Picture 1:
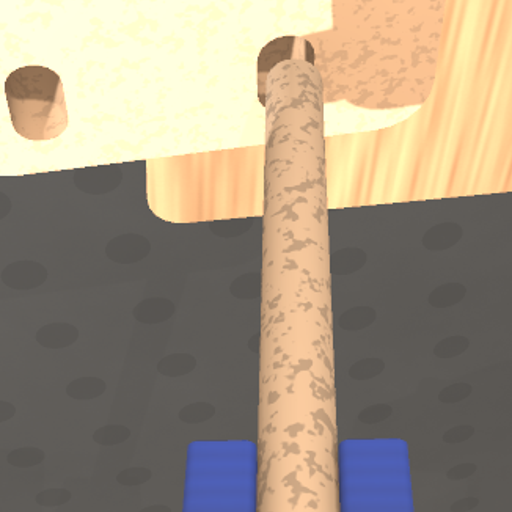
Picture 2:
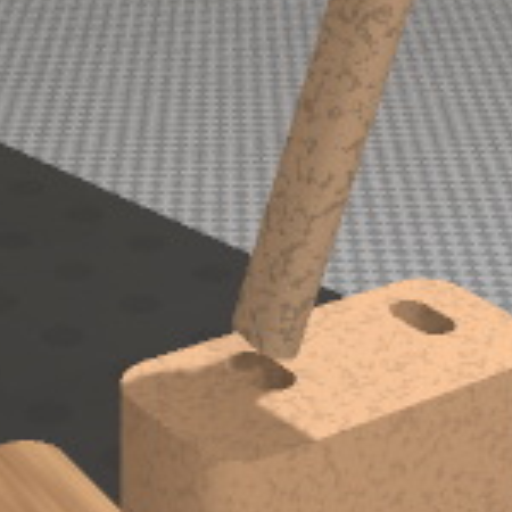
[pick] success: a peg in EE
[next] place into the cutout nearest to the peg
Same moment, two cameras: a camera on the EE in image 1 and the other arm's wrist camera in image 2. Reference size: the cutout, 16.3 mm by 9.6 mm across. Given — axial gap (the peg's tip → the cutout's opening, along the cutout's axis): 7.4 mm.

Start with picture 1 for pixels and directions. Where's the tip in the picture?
(294, 100)
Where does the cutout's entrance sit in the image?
(285, 74)
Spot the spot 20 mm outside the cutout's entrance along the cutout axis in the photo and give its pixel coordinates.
(310, 159)
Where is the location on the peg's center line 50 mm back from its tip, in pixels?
(296, 320)
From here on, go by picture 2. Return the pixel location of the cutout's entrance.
(260, 371)
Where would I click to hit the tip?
(264, 338)
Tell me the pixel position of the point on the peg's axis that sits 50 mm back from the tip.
(340, 94)
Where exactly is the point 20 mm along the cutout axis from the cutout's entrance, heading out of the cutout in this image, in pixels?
(263, 276)
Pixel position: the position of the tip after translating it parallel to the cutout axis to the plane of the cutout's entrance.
(263, 372)
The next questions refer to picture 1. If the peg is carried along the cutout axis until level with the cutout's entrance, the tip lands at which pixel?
(285, 71)
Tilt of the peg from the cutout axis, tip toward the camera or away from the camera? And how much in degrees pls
away, 10°
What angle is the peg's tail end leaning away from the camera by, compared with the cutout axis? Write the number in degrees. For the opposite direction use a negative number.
-10
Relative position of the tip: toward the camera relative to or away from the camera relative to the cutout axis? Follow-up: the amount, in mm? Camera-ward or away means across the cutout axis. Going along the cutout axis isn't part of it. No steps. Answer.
toward, 0.8 mm
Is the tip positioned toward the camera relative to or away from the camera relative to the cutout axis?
toward
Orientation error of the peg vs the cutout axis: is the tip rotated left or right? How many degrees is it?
right, 9°
